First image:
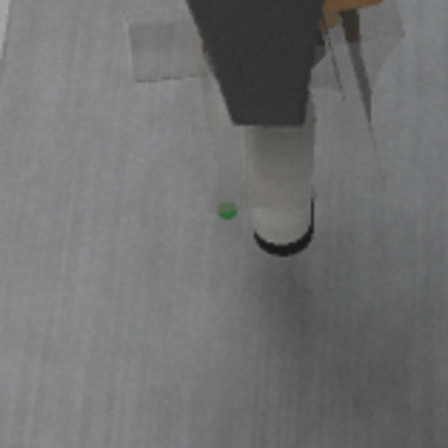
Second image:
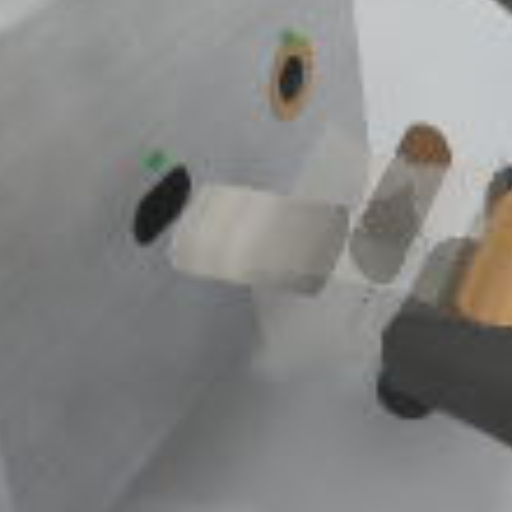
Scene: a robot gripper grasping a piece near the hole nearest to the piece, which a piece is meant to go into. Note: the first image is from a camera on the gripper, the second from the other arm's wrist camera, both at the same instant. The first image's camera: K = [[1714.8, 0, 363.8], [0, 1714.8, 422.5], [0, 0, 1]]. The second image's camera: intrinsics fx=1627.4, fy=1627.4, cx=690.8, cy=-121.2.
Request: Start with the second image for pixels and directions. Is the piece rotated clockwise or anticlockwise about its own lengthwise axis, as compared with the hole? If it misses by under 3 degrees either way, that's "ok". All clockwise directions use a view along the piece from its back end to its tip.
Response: Anticlockwise
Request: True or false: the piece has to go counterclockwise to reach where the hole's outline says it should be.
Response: False.
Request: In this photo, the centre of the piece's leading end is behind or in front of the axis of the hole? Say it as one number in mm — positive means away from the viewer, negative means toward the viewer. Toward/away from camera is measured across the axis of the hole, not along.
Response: -2.7
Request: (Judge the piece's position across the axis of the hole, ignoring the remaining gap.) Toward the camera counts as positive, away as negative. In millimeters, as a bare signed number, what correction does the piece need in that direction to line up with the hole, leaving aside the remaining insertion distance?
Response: -2.7
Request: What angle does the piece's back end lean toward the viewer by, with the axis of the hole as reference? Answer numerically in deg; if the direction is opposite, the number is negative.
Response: -4
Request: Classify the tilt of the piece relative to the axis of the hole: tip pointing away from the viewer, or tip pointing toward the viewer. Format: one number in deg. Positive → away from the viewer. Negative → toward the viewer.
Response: -4
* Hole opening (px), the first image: [284, 212]
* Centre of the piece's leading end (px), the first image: [276, 203]
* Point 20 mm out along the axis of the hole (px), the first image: [278, 84]
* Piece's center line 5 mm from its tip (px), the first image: [277, 170]
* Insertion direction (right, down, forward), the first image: [-0.01, 0.47, 0.88]
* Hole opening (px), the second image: [162, 205]
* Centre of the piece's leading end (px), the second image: [193, 226]
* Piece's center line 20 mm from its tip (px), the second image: [368, 257]
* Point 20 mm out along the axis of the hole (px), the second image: [327, 234]
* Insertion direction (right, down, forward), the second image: [-0.96, -0.10, 0.27]
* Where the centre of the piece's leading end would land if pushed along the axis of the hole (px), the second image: [145, 217]
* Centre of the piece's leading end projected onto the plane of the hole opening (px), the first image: [278, 237]
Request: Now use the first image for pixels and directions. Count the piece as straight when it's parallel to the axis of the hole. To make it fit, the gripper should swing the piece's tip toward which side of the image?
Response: Right
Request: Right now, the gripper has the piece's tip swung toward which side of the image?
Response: Left
